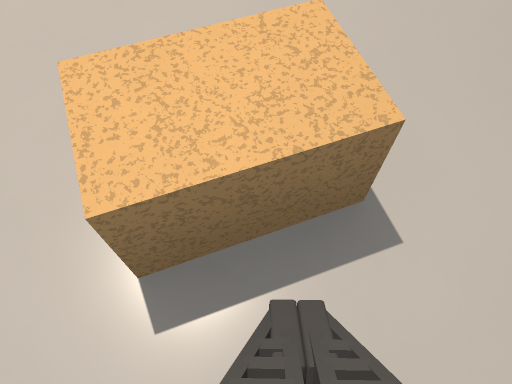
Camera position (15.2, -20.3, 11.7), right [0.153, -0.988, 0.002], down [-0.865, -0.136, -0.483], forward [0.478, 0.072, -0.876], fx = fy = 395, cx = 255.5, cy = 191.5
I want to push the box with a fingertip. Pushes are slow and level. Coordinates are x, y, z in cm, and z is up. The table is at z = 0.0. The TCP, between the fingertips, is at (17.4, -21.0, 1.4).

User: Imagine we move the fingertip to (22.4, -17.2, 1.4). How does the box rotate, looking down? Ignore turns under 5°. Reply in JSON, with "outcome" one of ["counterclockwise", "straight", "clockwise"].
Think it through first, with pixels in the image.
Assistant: The push goes from (295, 315) to (193, 138).
In the image, it goes mostly up.
The center of mass is at (228, 139). Projected to the push's height, it's at (229, 153).
The push's line passes left of the center of mass.
Pushing up, left of the center of mass, turns it clockwise.
Answer: {"outcome": "clockwise"}
